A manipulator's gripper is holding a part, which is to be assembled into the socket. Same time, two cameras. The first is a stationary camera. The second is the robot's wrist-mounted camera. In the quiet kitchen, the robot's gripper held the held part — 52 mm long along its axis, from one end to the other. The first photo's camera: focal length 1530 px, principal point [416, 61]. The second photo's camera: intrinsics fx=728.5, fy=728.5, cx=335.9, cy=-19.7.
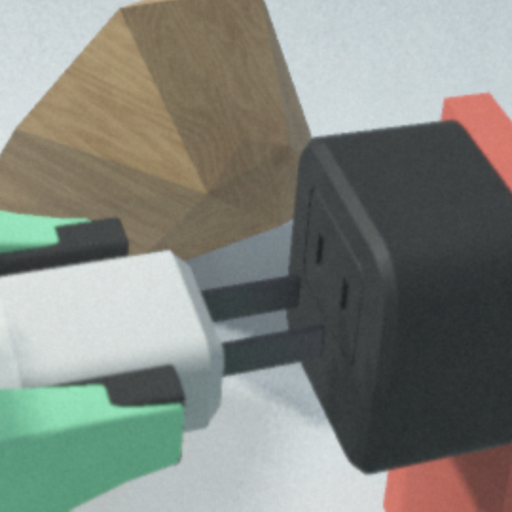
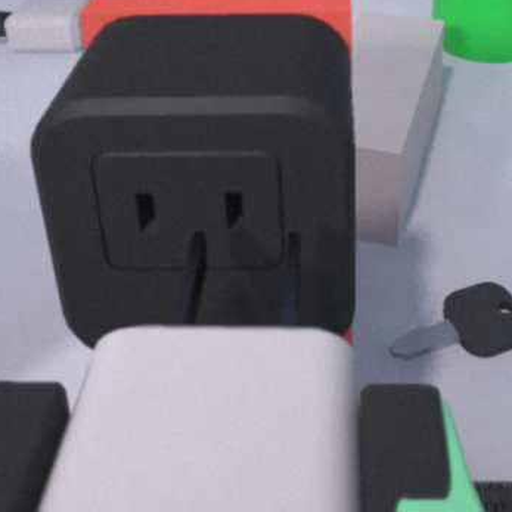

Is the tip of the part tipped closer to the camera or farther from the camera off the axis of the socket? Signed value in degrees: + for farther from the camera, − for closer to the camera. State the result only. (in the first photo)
-1

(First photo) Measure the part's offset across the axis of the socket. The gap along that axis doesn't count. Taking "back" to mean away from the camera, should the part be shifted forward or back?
back

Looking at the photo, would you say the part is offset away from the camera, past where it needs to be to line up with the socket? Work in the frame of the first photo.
No
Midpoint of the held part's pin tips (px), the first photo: [310, 315]
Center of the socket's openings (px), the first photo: [331, 274]
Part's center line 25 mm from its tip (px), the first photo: [164, 341]
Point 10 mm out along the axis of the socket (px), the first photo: [276, 283]
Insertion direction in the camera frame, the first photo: [0.92, -0.10, 0.38]
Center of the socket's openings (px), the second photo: [190, 213]
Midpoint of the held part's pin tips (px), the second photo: [247, 248]
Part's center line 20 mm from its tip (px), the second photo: [228, 380]
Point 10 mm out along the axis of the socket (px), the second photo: [177, 264]
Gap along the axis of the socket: 6.9 mm
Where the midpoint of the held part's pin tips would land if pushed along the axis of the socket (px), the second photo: [252, 213]
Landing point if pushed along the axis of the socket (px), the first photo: [349, 308]

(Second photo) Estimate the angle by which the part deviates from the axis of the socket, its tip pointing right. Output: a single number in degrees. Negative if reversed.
0

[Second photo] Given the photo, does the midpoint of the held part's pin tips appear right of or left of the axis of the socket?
Right

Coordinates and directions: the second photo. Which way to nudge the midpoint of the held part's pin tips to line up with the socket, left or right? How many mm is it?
8.8 mm left
